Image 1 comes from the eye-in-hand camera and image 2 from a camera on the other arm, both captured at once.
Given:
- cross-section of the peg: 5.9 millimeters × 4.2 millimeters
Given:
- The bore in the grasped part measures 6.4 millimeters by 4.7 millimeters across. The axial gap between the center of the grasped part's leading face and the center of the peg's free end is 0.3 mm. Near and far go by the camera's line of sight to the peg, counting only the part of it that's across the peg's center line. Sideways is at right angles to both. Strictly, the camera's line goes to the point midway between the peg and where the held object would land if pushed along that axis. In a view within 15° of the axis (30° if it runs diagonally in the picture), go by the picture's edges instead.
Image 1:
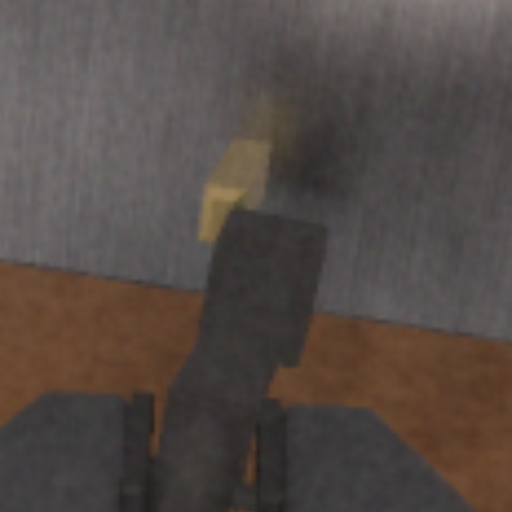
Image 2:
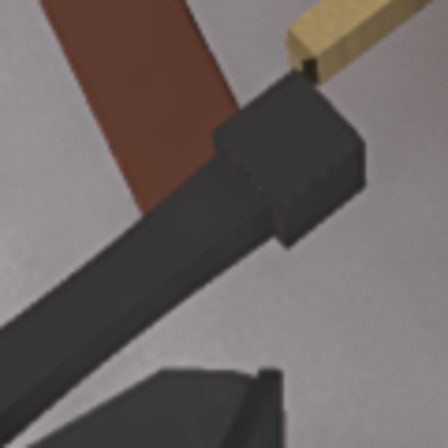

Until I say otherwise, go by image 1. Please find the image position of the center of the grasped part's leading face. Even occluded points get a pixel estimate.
x=269, y=270

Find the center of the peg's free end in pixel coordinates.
x=221, y=218

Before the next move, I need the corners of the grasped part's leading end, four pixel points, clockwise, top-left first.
x=230, y=204, x=331, y=225, x=307, y=334, x=209, y=313

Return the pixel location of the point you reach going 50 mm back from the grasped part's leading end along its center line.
x=195, y=473

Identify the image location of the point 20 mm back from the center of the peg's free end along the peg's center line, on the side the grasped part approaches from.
x=191, y=273

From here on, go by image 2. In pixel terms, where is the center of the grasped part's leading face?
x=333, y=127

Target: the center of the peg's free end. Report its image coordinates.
x=294, y=63

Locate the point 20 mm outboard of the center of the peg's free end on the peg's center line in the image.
x=123, y=192

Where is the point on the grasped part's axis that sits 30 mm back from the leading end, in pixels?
x=79, y=326

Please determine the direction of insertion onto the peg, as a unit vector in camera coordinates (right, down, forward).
[0.75, -0.61, 0.26]

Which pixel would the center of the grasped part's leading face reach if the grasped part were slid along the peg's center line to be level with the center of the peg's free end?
x=335, y=125

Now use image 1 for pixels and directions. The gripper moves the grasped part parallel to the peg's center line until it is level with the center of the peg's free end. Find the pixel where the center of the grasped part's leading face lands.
x=269, y=269

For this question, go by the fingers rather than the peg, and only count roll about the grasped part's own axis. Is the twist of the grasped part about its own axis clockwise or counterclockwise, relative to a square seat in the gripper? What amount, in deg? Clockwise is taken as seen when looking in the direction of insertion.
Clockwise, 8°

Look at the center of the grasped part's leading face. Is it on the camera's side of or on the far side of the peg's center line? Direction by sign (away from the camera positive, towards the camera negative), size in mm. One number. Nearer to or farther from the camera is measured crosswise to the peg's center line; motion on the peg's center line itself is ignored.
3

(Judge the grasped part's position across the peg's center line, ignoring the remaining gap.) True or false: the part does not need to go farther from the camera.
True

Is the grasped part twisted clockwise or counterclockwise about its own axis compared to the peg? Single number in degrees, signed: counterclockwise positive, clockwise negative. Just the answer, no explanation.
-3

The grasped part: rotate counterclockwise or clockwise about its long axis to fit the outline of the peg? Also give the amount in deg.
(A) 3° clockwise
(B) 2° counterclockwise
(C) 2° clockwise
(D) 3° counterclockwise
D

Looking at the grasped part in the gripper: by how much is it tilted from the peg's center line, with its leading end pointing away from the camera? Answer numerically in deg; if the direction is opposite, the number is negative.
-1

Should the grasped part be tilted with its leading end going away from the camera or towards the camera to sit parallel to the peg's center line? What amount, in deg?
Away, 1°

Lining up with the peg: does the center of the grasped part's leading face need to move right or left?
Left

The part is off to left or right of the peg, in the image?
Right

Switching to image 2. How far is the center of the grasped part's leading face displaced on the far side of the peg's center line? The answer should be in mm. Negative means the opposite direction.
2

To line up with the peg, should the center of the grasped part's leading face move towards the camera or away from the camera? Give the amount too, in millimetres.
Towards, 2 mm
